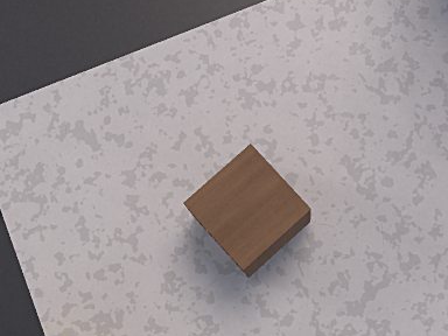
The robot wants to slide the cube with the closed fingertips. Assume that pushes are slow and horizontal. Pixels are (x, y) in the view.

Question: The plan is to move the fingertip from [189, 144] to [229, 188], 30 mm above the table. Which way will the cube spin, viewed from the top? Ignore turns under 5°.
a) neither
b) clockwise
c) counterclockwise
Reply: a
